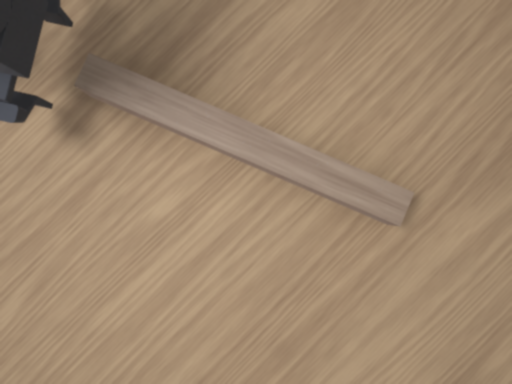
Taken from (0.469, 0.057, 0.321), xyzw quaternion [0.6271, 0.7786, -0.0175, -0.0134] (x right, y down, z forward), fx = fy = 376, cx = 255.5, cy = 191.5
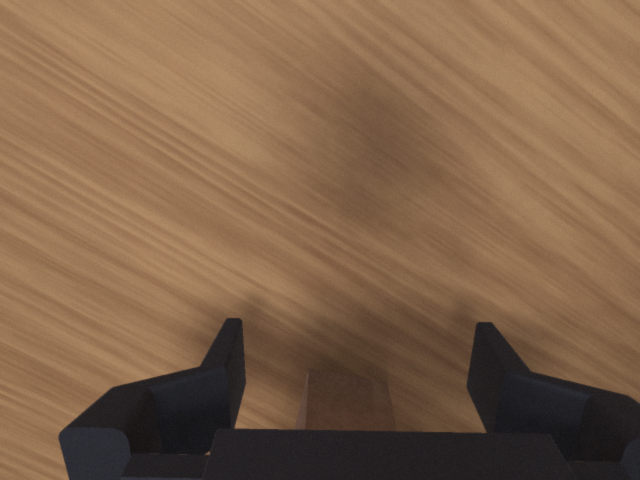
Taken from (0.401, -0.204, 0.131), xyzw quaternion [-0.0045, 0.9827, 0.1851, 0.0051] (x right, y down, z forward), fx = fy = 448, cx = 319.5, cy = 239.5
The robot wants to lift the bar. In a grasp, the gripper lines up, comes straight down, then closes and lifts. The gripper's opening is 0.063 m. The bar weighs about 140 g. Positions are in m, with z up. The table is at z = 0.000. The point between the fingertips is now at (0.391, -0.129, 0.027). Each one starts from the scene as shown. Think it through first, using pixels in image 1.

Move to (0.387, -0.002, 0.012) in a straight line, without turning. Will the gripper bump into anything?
Path of the gripper's tip: (49, 62) to (208, 97)
Height above the table: 0.027 m to 0.012 m
After 0.091 m, a finger hits the bar at (167, 127).
Answer: Yes.

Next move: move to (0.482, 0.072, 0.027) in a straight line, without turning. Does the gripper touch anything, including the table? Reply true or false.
Path of the gripper's tip: (49, 62) to (272, 228)
Height above the table: 0.027 m to 0.027 m
After 0.045 m, a finger hits the bar at (90, 54).
Answer: true

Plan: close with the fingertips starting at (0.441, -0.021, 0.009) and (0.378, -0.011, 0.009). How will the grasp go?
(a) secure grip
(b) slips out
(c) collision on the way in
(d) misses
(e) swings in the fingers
Open fingertips: (172, 155) and (201, 86)
Their height above the table: 0.009 m
Way in: clear.
The fingers overlap it by 0.021 m from their tips.
Width at the pads: 0.028 m
Once gripped, the pads press on it head-on.
Weight: about 140 g
Center of mass: (243, 141), 0.051 m horizontally from the middle of where it's gripped
The pads can hold that.
Answer: a

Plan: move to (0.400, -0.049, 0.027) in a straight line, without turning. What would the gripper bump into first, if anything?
Path of the gripper's tip: (49, 62) to (145, 94)
Height above the table: 0.027 m to 0.027 m
Nothing is in the way.
Answer: Nothing

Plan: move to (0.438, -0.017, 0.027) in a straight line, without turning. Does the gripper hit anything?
Path of the gripper's tip: (49, 62) to (173, 150)
Height above the table: 0.027 m to 0.027 m
After 0.048 m, a finger hits the bar at (93, 55).
Answer: Yes.
